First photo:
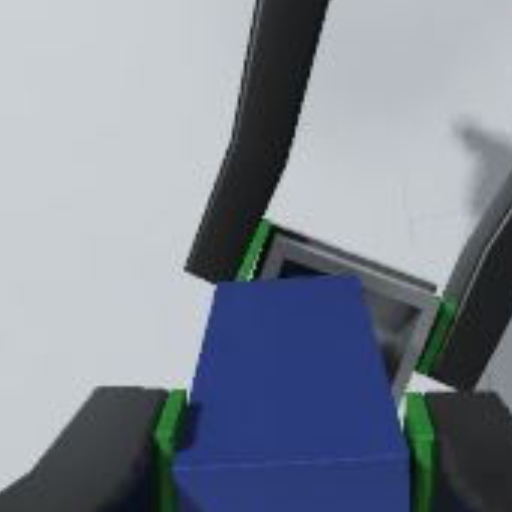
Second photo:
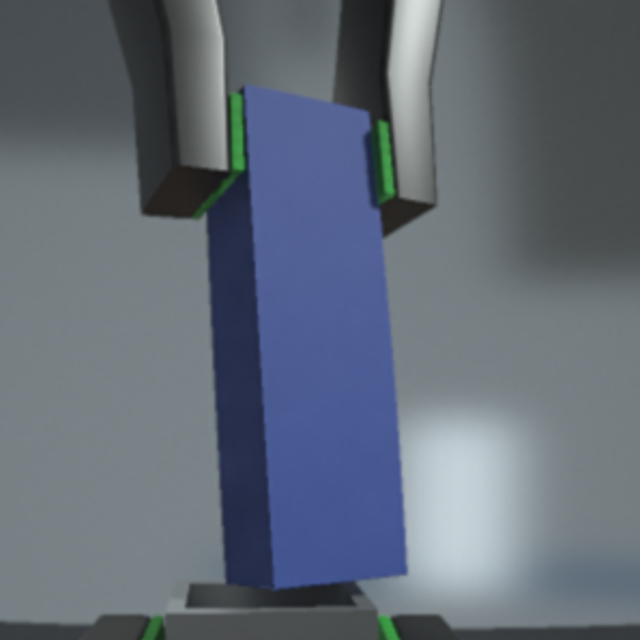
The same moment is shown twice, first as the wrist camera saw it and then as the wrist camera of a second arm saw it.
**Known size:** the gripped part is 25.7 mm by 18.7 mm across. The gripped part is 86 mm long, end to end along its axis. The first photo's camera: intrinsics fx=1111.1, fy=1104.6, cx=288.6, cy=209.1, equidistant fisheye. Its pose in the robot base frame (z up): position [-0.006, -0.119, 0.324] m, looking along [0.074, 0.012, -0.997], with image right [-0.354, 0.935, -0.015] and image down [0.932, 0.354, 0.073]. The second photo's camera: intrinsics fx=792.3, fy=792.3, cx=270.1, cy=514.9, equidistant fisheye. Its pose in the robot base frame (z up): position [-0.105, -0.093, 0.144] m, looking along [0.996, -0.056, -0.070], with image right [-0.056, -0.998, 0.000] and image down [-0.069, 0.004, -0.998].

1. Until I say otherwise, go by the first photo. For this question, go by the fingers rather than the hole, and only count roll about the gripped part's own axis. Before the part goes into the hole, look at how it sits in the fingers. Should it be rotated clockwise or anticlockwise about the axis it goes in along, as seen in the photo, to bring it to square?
It should be rotated clockwise.
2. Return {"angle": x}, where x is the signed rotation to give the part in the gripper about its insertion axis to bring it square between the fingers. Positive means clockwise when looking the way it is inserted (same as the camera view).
{"angle": 4}
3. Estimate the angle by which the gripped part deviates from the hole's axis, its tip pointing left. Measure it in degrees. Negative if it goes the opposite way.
0
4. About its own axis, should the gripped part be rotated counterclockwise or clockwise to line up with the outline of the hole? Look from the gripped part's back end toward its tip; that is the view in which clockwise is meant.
clockwise
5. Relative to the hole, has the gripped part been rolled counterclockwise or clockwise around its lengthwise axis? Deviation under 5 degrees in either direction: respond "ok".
counterclockwise
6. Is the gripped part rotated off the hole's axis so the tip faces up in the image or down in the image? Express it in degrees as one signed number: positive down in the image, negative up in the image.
-8
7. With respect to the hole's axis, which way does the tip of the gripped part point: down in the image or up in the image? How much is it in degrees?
up, 8 degrees
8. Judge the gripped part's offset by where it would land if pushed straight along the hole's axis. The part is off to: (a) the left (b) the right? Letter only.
a
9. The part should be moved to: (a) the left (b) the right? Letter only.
b
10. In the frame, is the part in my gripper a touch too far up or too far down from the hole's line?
up
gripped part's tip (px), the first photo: (290, 326)
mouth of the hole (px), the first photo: (333, 334)
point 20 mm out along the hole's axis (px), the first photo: (339, 352)
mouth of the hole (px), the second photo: (268, 594)
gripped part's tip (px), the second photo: (315, 580)
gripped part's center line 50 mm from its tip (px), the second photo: (297, 296)
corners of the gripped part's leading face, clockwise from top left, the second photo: (225, 584), (348, 572), (408, 575), (274, 589)
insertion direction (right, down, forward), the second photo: [0.00, 0.99, 0.11]
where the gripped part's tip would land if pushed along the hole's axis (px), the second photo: (315, 591)
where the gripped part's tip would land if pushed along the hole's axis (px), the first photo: (290, 325)
